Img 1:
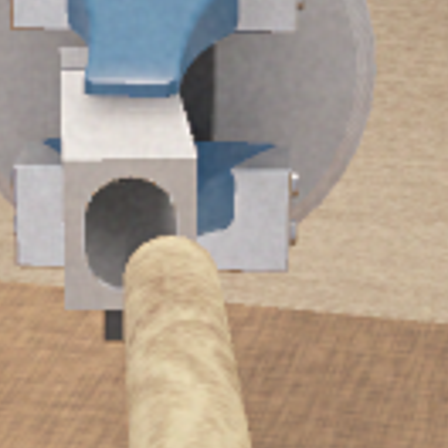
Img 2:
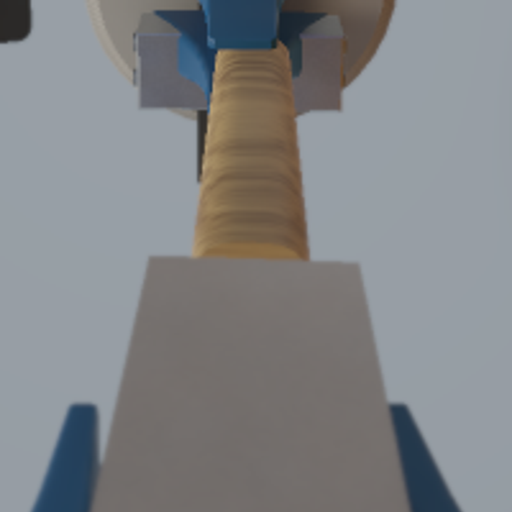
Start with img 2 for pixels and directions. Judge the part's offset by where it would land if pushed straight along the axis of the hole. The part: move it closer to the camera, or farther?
Closer

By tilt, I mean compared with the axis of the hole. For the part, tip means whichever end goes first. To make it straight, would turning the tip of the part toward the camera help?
Yes

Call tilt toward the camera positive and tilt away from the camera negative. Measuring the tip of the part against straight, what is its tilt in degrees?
-2°
